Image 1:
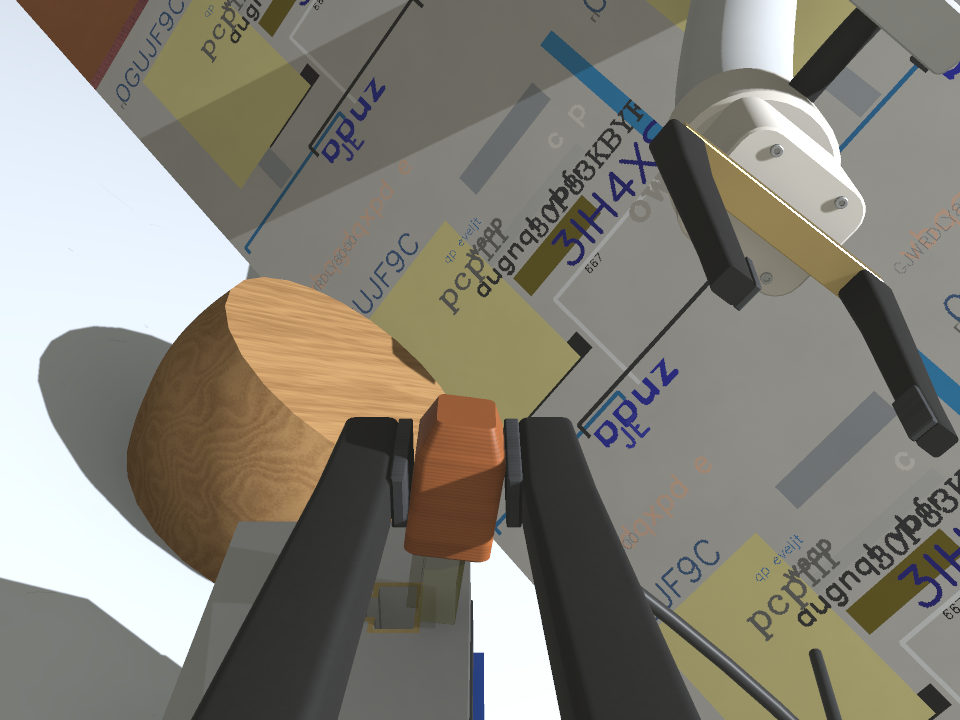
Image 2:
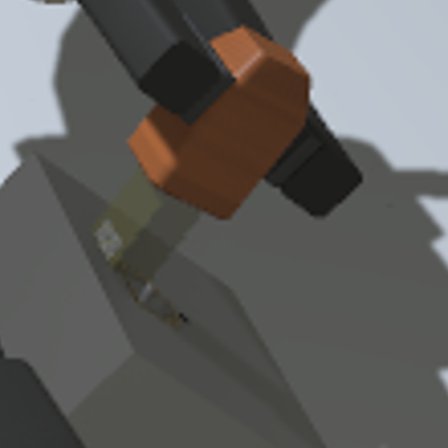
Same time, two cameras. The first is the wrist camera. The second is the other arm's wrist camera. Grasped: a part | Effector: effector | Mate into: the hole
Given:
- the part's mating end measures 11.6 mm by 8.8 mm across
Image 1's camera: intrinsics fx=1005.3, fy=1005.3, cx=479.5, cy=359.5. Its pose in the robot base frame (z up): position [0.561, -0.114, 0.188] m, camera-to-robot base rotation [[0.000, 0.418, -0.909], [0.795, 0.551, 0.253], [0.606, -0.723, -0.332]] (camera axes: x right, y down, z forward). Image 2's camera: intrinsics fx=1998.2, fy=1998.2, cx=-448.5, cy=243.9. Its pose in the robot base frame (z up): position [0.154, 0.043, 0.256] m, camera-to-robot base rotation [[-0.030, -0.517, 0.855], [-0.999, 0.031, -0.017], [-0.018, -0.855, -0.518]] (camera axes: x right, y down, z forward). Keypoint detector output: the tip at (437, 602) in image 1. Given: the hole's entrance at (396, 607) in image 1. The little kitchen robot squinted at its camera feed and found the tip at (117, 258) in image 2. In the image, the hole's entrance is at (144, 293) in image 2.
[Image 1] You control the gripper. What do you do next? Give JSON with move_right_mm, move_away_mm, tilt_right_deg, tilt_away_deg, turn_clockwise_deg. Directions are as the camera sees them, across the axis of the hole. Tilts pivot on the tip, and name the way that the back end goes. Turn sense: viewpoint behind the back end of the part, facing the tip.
{"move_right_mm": -7.4, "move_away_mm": 1.5, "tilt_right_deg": -8, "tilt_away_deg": 1, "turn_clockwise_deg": 0}
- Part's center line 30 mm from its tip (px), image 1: (459, 460)
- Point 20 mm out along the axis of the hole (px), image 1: (392, 514)
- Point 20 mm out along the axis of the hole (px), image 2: (238, 202)
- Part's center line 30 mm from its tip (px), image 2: (237, 103)
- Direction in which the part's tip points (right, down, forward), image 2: [-0.47, 0.77, 0.43]
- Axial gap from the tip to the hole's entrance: 1.8 mm
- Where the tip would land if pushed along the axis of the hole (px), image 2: (109, 266)
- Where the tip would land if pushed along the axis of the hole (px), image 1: (437, 610)
